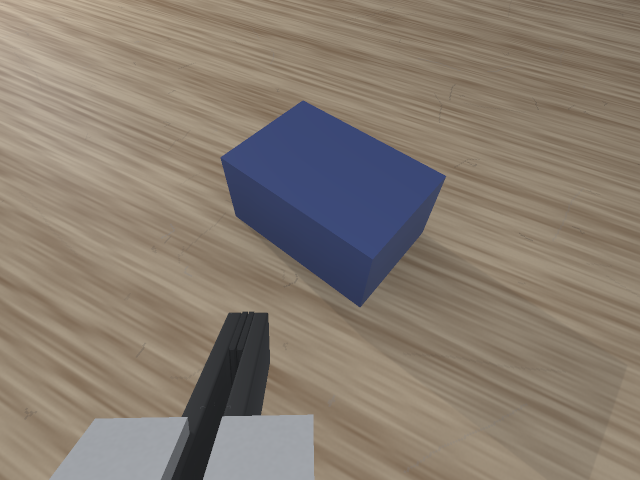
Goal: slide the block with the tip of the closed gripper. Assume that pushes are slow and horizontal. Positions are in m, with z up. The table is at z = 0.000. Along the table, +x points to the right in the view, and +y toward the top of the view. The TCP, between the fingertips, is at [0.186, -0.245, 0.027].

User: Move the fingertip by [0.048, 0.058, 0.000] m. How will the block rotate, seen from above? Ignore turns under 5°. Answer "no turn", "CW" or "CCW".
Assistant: CCW

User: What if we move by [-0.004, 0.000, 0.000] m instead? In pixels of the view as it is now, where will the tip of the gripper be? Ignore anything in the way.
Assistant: [236, 336]
